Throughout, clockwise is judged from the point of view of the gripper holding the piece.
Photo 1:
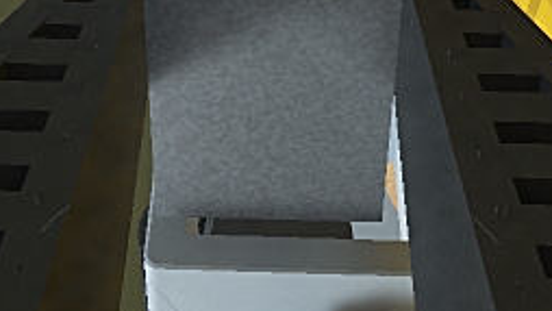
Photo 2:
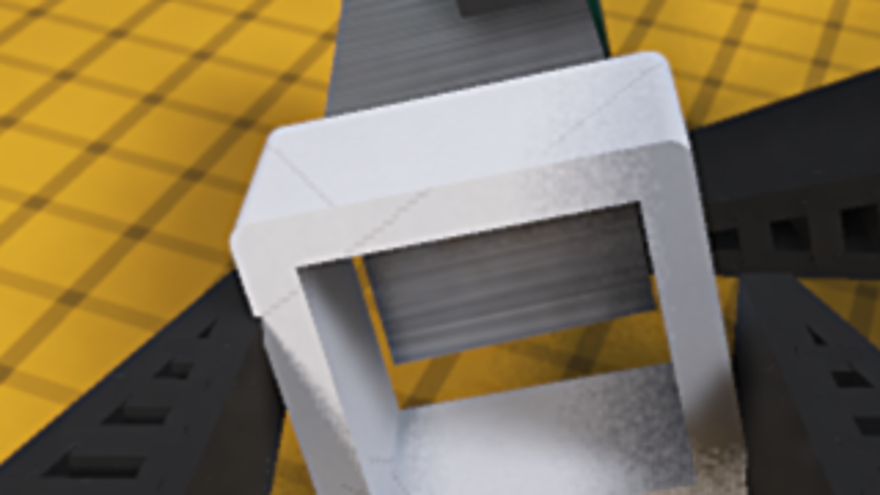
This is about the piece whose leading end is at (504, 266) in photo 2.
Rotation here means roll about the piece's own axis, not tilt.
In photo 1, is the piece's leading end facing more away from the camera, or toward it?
toward
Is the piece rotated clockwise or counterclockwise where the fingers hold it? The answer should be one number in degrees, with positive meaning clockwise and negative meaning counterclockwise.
-13
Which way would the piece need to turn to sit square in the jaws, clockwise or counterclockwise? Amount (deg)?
clockwise, 13 degrees
